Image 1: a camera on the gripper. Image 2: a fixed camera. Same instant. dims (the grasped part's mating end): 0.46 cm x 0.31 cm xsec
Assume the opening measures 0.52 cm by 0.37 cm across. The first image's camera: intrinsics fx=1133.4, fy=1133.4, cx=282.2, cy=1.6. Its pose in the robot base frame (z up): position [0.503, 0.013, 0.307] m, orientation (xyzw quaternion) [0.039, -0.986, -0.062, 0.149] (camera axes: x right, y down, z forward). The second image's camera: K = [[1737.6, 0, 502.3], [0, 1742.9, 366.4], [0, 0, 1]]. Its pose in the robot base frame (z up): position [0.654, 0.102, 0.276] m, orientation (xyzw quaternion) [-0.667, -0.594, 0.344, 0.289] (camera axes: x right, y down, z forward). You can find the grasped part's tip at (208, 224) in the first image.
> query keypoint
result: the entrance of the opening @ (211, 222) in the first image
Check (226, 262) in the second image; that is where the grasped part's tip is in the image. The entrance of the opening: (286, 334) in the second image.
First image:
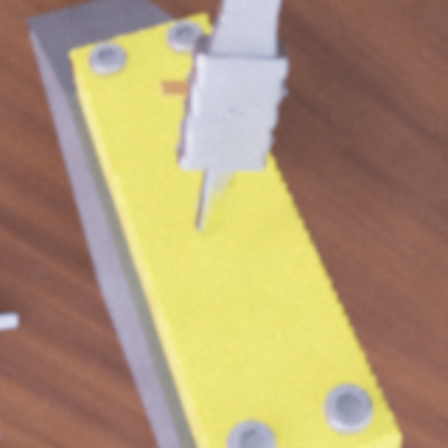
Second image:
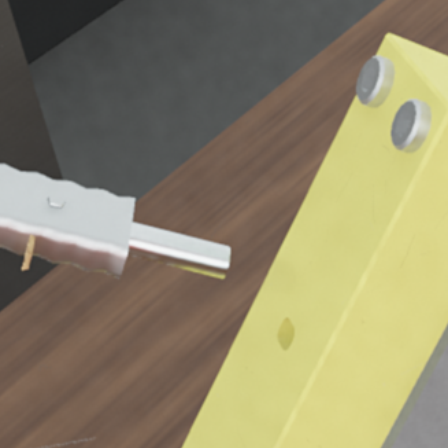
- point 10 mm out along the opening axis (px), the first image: (208, 185)
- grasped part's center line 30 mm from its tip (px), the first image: (239, 57)
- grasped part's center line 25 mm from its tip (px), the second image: (32, 214)
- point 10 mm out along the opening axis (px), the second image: (220, 316)
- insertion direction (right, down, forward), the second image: [0.80, 0.23, 0.55]
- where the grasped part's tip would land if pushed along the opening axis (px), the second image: (318, 289)
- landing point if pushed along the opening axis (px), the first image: (213, 274)
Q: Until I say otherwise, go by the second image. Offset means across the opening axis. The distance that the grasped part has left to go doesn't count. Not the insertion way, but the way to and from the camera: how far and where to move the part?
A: 5.9 mm farther from the camera
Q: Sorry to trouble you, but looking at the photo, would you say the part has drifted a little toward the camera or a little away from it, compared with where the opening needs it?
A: toward
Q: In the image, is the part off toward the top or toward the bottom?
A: Top
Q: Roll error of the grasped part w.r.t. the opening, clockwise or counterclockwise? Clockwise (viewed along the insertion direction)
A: clockwise
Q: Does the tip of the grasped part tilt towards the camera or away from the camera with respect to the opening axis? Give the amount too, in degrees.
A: towards, 16°
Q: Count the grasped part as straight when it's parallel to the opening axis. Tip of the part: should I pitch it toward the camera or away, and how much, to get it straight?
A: Away, 16°
